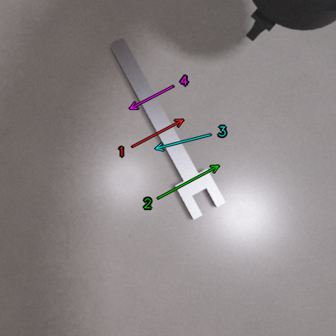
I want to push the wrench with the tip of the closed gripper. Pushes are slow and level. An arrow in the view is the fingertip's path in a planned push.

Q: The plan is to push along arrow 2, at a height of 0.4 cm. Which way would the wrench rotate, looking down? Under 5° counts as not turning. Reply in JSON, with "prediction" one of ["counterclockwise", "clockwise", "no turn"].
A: {"prediction": "counterclockwise"}
